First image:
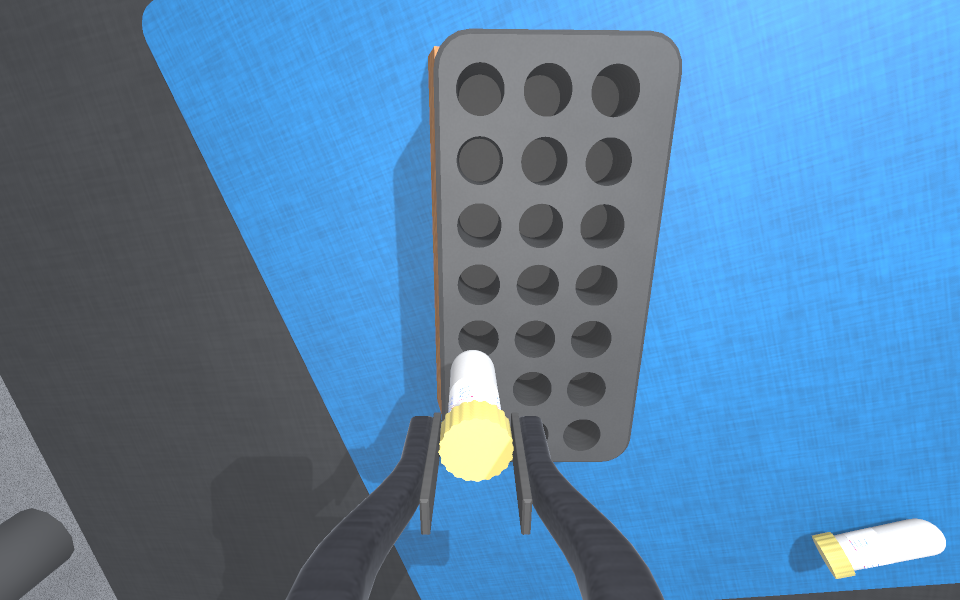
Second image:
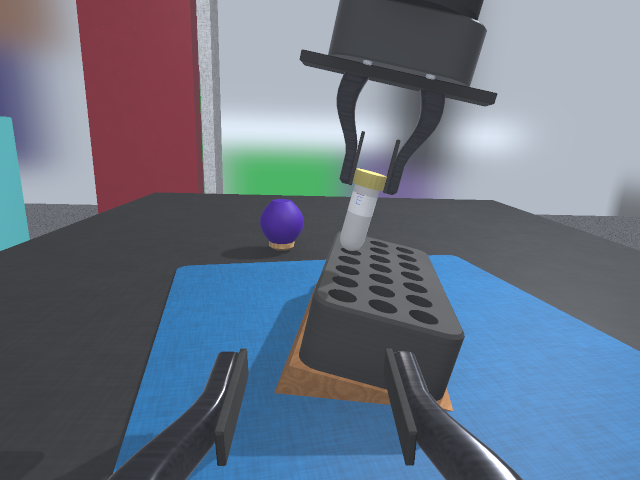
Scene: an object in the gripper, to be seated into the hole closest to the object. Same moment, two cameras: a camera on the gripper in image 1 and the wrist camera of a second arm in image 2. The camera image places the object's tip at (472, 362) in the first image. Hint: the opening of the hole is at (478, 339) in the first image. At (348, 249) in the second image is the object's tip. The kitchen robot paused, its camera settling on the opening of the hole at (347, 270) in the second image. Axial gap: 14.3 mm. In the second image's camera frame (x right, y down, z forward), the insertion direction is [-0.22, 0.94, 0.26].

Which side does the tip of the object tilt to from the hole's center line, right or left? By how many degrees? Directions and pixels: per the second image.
Left, 2°
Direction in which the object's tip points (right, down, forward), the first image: [-0.04, -0.32, 0.95]
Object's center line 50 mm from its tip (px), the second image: (371, 173)
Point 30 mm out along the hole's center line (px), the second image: (358, 226)
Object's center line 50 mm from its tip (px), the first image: (476, 450)
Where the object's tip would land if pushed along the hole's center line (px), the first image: (472, 345)
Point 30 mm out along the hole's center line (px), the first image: (478, 375)
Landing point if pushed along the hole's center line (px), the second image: (343, 270)
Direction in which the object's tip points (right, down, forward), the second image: [-0.25, 0.93, 0.26]
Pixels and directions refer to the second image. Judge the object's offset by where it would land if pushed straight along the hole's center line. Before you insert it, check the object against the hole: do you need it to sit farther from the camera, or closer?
Farther
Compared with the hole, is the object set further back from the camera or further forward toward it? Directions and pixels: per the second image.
Further forward
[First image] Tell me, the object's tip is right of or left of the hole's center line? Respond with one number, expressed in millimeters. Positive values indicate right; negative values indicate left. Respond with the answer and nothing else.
-2.3
